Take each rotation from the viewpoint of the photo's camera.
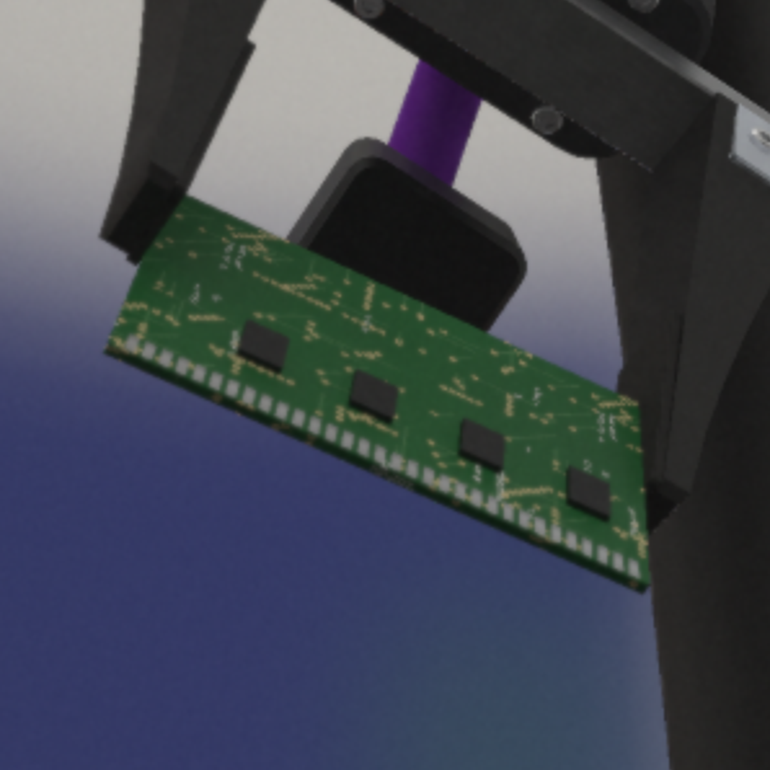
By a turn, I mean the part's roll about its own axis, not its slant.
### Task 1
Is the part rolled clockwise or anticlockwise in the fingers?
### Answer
Anticlockwise
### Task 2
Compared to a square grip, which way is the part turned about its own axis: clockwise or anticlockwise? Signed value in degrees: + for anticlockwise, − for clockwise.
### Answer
7.5
